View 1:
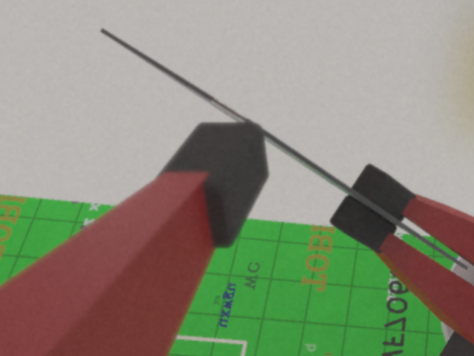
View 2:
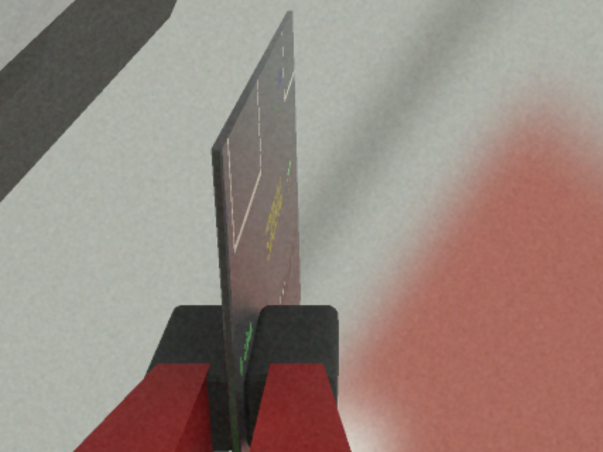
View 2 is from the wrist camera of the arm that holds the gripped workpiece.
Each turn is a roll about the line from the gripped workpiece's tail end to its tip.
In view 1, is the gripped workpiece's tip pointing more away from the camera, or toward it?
toward

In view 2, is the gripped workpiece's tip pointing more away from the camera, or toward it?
away
